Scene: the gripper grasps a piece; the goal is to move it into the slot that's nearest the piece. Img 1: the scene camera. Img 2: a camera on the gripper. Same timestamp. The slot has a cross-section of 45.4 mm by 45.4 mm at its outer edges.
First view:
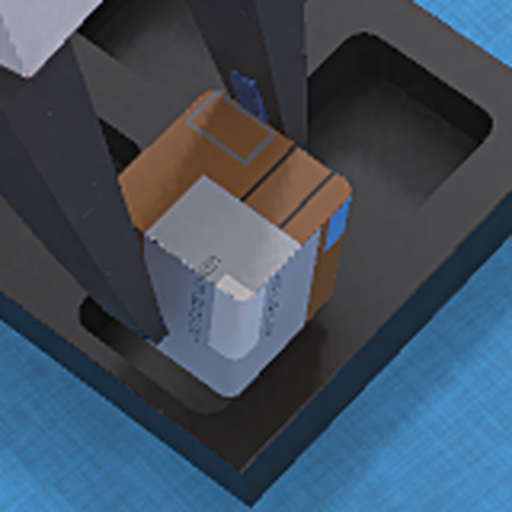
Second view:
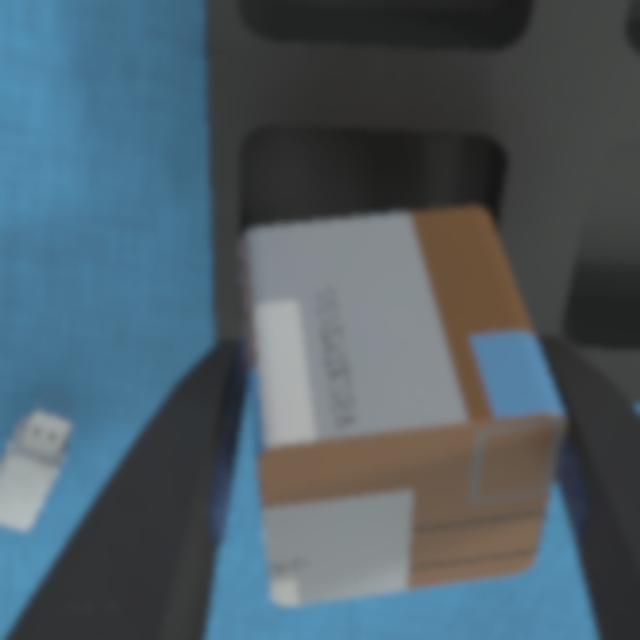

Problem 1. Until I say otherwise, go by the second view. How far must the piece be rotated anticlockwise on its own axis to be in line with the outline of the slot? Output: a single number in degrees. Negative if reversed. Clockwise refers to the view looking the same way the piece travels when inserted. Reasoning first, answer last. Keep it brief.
Across its leading end, its midline runs from (247, 317) to (481, 292)
Matched to the slot, that would run from (246, 312) to (480, 297)
So it's rolled about 4° anticlockwise
Answer: -4
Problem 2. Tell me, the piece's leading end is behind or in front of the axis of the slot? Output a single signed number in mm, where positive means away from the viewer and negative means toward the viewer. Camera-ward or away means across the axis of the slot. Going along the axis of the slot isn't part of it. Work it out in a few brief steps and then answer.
The second view: leading end at (365, 304), slot at (368, 241)
The first view: leading end at (216, 294), slot at (203, 303)
Let g be the gap along the axis, d the offset away from the second view's camera, and s the offset to the right in the second view
s ≈ -0.7 mm
In the second view it looks 10.8 mm out along the axis: 0.57 g + 0.82 d = 10.8
In the first view it looks 1.1 mm out along the axis: 0.53 g - 0.65 d + 0.54 s = 1.1
Solving: g = 10.2 mm, d = 6.1 mm
Answer: +6.1
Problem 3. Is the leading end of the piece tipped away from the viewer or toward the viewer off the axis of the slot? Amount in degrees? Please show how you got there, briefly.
If it were straight, the piece would be seen about 39° from end-on
It's seen about 47° from end-on
Its back end leans 47 - 39 = 8° away from the viewer, so its leading end points toward the viewer
Answer: 8 deg toward
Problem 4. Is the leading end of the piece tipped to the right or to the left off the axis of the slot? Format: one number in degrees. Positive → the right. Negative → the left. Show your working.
Leading end at (365, 304)
30 mm back along its center line: (396, 452)
If it were straight, that would be at (368, 435)
The difference has a component of 27.8 px to the right
At about 6.84 px/mm, that's 27.8 / 6.84 = 4.1 mm
Its back end leans asin(4.1 / 30) = 8° that way, so its leading end points to the left
Answer: -8
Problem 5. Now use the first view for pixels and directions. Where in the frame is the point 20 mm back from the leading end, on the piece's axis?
(221, 246)
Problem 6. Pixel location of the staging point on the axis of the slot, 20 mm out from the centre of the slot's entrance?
(191, 257)
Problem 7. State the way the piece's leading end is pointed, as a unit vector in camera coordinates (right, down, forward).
[-0.17, 0.39, 0.91]
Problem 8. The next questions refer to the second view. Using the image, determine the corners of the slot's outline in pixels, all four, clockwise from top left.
(238, 122), (513, 134), (480, 344), (240, 335)
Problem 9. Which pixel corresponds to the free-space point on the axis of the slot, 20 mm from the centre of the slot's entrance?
(370, 313)
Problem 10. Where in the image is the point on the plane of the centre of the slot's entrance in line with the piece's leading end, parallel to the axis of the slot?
(364, 269)
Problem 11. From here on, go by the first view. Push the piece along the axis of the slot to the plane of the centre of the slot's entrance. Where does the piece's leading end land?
(222, 317)
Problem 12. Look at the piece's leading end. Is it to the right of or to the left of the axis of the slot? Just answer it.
right
